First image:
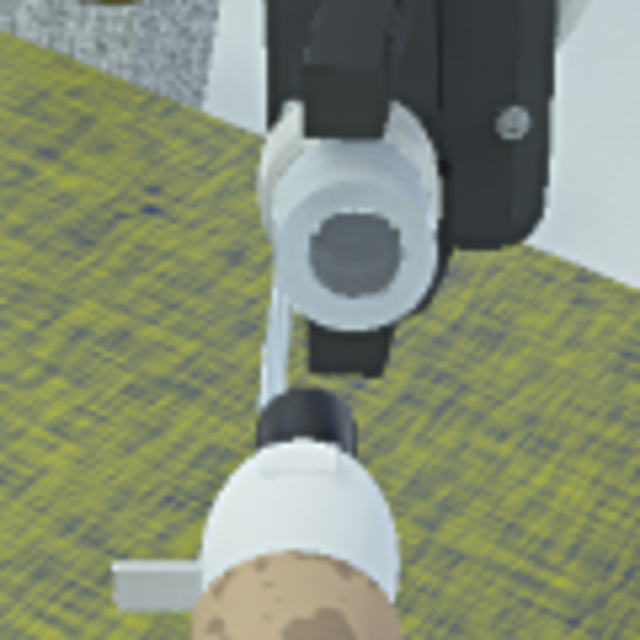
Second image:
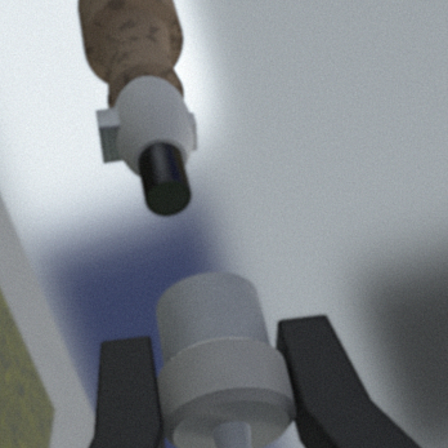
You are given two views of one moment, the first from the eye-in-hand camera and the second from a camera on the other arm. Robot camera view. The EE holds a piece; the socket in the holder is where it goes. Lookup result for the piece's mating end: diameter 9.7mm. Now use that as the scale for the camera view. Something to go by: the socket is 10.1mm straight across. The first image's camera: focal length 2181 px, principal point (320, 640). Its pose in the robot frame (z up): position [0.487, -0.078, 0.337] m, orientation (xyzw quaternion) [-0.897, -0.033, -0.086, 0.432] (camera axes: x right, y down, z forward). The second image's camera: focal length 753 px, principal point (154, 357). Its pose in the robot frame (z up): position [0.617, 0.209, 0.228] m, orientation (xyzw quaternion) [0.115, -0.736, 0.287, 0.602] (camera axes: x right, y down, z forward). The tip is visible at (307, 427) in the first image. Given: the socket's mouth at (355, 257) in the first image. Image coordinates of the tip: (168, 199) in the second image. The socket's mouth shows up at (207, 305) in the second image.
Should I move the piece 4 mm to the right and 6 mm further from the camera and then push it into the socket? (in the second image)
Not yet. That move goes the wrong way. Tilt the piece's back end 2° to the right and 3° nearer to the camera, pivoting on its tip. Move the piece 4 mm to the right and 6 mm nearer to the camera. Then push it straight in.
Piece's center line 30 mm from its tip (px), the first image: (297, 609)
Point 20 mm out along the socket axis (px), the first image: (363, 341)
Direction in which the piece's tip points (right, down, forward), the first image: [0.02, -0.60, 0.80]
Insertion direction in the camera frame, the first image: [-0.03, -0.57, 0.82]
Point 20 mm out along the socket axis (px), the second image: (191, 220)
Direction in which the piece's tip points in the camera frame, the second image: [0.14, 0.79, -0.59]
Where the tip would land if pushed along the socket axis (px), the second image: (190, 328)
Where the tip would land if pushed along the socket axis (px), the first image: (300, 283)

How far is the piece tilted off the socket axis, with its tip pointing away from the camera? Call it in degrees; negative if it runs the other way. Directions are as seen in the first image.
-2

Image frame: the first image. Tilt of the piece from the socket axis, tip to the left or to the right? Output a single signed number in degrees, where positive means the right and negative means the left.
+3

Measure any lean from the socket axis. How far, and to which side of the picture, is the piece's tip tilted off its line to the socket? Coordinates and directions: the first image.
3° to the right

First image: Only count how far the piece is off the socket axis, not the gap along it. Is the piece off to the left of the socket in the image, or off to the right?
It's off to the left.

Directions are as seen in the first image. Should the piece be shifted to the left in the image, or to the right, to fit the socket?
It should be shifted to the right.
